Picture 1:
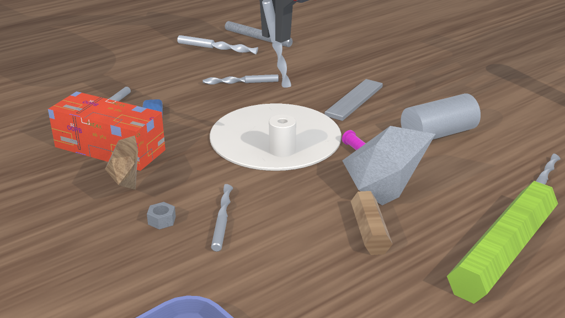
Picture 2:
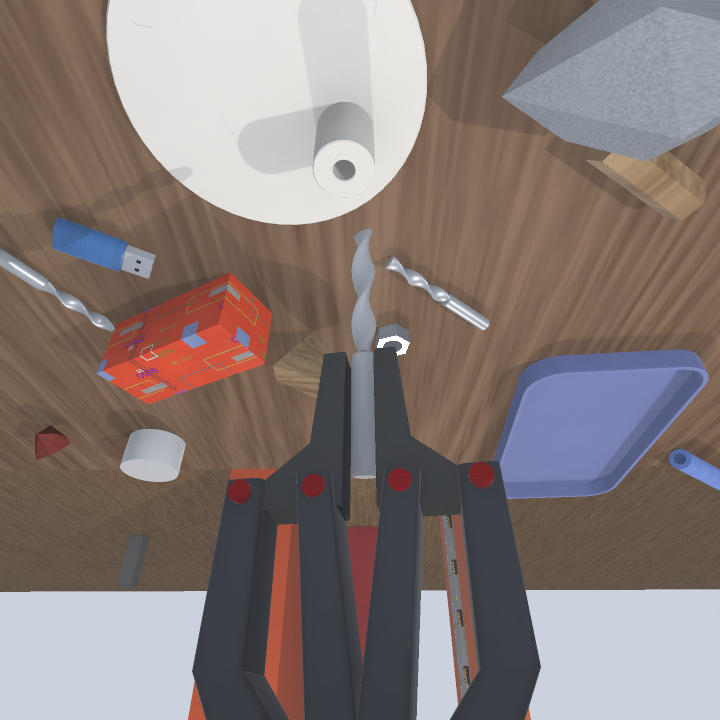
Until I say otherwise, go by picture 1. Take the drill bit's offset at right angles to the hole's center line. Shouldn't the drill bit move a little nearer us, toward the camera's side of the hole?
No
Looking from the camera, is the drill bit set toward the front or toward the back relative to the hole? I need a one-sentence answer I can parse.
It is set toward the front.
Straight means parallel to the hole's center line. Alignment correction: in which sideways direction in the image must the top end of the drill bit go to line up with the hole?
Right
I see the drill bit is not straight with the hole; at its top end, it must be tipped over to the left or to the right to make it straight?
It must be tipped to the right.
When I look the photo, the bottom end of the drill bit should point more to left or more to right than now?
left
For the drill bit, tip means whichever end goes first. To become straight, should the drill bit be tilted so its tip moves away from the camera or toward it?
It should be tilted so its tip moves toward the camera.
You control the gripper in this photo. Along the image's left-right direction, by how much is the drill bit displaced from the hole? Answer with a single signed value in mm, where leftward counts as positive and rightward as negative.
-2.8 mm
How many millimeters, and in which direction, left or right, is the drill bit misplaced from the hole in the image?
2.8 mm, right
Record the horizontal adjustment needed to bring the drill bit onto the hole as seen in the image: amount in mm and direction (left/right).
2.8 mm left
